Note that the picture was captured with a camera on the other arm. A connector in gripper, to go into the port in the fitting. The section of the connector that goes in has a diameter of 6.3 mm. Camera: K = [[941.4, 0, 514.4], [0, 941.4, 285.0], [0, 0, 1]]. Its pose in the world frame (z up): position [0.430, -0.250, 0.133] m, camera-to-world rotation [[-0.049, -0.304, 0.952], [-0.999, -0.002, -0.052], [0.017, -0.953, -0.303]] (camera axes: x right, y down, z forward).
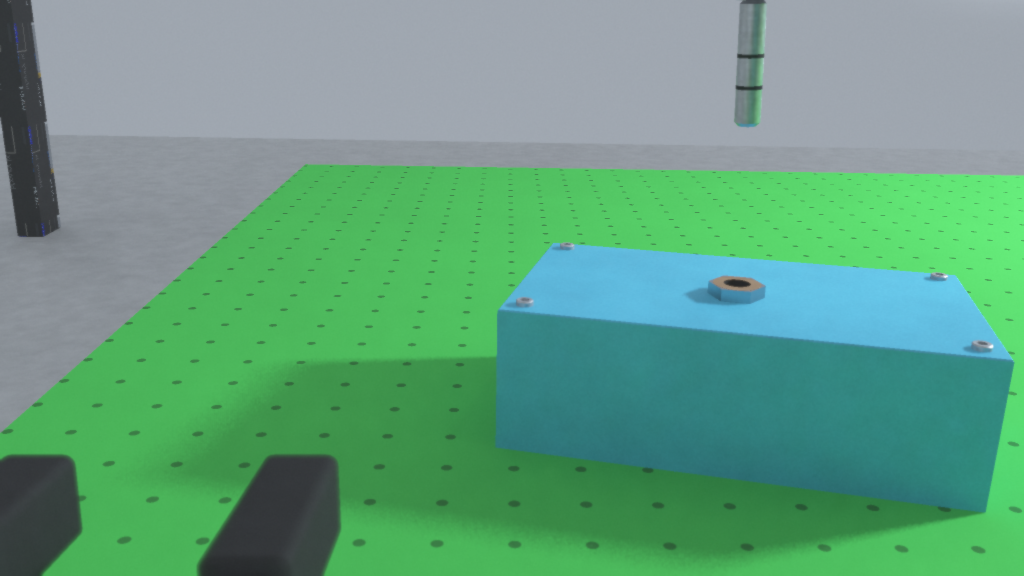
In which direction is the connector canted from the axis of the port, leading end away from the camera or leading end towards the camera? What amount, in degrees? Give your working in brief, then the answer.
If it were straight, the connector would be seen about 82° from end-on
It's seen about 81° from end-on
Its rear end leans 82 - 81 = 1° towards the camera, so its leading end points away from the camera
Answer: 1 degree away

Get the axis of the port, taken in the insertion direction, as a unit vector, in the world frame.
[0.00, 0.00, -1.00]

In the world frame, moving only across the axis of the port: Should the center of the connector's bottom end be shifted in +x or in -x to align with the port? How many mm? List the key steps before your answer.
Move right ≈ 1.1 mm, along [-0.29, -0.96, 0.00]
Move away from the camera ≈ -4.1 mm, along [0.96, -0.29, 0.00]
x: 1.1 × -0.29 + -4.1 × 0.96 = -4.3 mm
Answer: 4.3 mm -x

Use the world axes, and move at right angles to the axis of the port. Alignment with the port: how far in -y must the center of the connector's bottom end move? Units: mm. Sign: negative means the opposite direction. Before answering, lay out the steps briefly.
Move right ≈ 1.1 mm, along [-0.29, -0.96, 0.00]
Move away from the camera ≈ -4.1 mm, along [0.96, -0.29, 0.00]
y: 1.1 × -0.96 + -4.1 × -0.29 = 0.1 mm
Answer: -0.1

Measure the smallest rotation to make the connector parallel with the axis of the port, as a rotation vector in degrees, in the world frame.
[3, 1, 0]

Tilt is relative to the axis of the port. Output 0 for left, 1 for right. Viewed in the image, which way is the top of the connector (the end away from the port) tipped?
0

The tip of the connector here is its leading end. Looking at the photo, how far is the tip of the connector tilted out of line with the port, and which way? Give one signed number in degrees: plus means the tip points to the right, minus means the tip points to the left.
2°

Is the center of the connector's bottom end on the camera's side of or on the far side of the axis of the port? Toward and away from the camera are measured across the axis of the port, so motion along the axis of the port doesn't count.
far side

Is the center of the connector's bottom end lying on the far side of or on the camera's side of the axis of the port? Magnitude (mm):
4.1 mm to the far side

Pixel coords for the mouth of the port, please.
(737, 283)

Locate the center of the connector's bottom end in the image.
(747, 125)

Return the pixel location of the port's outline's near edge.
(736, 287)

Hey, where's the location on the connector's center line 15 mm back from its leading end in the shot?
(750, 63)

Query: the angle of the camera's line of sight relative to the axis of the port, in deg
73

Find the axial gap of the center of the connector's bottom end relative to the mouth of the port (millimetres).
39.6

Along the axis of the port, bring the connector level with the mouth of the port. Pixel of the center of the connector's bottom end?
(733, 278)

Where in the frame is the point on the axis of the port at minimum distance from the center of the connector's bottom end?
(751, 128)
